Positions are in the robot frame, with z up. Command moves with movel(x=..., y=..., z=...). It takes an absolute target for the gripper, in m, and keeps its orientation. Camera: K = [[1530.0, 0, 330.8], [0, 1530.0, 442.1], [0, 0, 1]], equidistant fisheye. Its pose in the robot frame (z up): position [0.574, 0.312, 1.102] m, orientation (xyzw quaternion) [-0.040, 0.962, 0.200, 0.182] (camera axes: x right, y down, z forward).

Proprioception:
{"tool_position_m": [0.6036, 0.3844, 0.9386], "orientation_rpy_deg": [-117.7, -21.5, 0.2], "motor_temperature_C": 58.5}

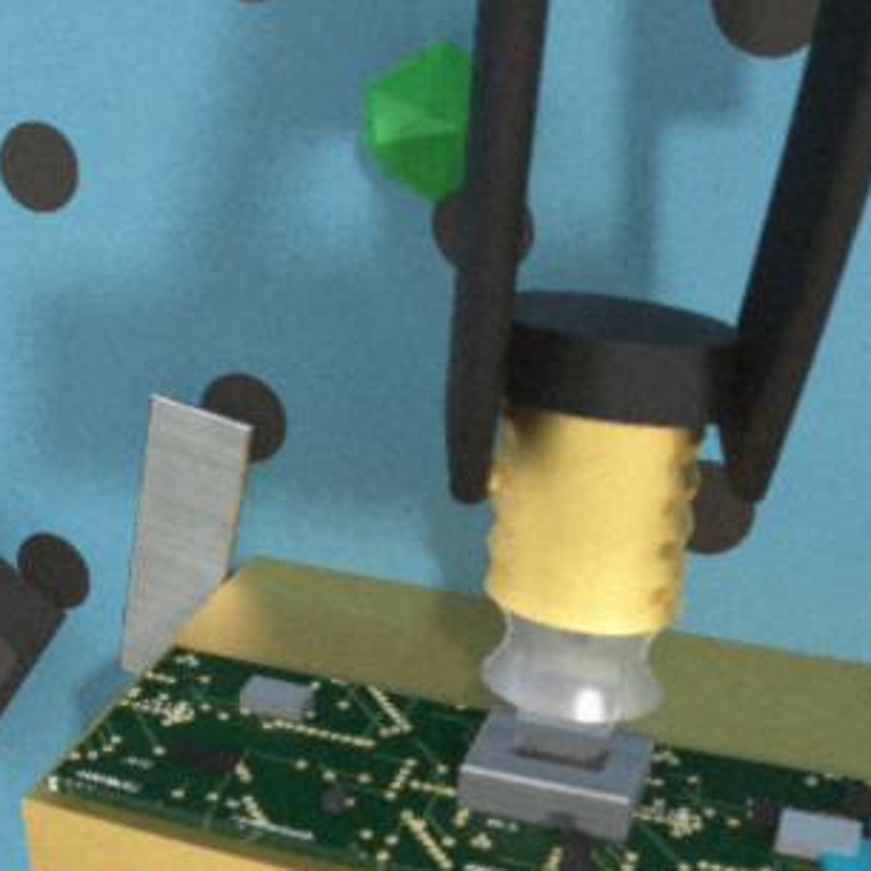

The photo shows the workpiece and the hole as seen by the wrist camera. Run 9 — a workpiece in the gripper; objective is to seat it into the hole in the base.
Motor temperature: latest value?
58.5 C
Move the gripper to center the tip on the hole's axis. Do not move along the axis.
movel(x=0.6046, y=0.3844, z=0.9366)
